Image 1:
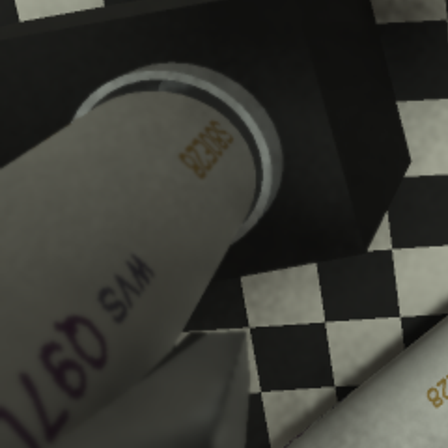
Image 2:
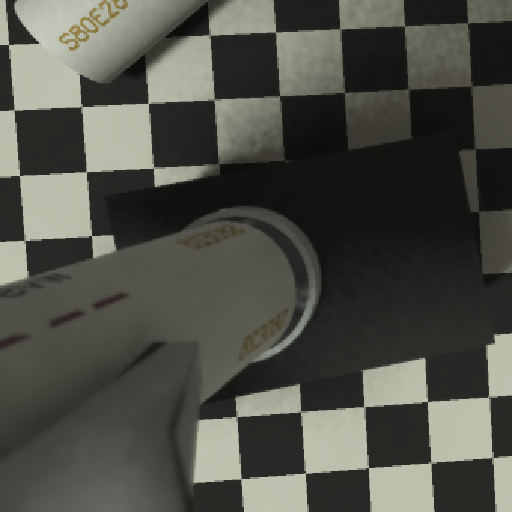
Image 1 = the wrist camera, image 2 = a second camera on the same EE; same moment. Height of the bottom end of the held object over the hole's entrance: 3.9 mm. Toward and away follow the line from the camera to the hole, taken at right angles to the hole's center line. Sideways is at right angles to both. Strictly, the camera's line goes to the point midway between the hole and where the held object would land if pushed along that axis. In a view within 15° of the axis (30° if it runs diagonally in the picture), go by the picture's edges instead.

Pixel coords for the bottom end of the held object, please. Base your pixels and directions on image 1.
(160, 177)
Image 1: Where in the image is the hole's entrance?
(169, 167)
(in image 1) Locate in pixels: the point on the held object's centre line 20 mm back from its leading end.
(108, 233)
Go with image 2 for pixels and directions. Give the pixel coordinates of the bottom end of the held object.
(228, 291)
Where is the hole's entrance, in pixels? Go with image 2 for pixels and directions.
(236, 287)
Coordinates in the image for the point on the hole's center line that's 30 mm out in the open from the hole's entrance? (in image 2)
(169, 337)
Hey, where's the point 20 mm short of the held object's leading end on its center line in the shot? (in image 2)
(165, 324)
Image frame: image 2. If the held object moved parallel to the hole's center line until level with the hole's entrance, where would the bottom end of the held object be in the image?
(234, 286)
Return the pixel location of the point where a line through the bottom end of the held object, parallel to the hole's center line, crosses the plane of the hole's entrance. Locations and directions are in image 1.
(172, 168)
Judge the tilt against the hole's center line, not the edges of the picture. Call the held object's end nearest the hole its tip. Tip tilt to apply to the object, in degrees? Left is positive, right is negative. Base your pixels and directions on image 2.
+8°
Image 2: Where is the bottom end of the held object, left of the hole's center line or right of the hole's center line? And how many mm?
0.4 mm left
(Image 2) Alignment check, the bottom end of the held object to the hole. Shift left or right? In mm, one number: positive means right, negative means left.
0.4
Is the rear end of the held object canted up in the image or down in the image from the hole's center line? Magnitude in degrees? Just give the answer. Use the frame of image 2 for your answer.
0°
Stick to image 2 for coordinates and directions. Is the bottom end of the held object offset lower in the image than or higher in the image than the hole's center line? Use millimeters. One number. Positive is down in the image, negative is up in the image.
-0.2
